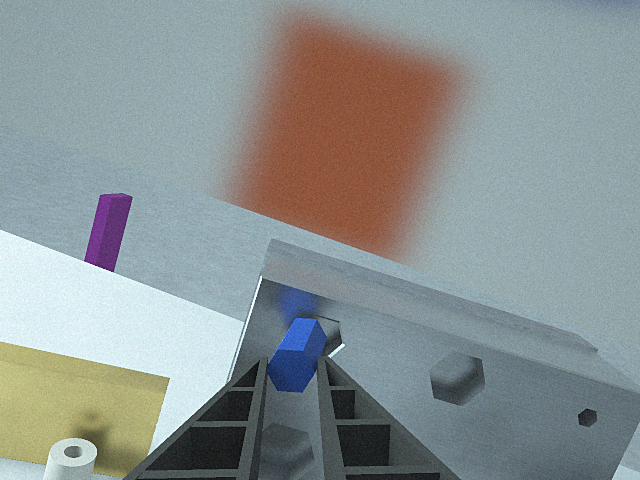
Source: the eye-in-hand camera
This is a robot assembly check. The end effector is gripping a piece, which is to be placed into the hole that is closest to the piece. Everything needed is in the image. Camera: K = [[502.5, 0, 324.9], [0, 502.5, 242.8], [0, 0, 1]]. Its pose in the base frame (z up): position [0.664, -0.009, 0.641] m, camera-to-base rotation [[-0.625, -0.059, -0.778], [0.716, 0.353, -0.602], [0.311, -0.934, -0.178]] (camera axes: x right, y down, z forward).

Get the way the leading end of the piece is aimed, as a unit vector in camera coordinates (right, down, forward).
[0.11, -0.15, 0.98]
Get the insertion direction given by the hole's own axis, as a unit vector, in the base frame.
[-0.74, -0.68, 0.00]
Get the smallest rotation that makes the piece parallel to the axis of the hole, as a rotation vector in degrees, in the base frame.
[0, 0, 8]
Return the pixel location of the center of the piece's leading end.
[306, 336]
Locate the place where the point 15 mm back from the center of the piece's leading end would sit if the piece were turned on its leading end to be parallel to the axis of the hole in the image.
[305, 355]
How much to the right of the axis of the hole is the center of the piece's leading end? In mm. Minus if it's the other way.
-5.0
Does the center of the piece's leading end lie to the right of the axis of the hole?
no
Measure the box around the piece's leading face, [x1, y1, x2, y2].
[286, 318, 325, 354]
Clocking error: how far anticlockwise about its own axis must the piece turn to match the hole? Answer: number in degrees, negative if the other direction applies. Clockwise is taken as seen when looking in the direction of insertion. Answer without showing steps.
-17
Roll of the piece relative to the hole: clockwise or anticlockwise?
anticlockwise
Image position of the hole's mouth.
[321, 337]
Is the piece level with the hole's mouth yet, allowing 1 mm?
no
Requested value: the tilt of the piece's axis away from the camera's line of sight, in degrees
21
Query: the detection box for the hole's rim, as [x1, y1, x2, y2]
[300, 317, 342, 357]
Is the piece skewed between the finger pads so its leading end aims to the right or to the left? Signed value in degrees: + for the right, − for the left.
10
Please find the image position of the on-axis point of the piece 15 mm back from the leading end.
[298, 352]
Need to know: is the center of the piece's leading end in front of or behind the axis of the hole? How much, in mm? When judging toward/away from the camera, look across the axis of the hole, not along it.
2.2 mm in front
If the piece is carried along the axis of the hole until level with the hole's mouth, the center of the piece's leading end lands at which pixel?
[306, 331]
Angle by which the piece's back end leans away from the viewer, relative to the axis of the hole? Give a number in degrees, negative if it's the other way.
-3
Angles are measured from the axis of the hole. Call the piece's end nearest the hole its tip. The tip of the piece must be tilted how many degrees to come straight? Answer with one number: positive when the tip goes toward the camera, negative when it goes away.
+3°
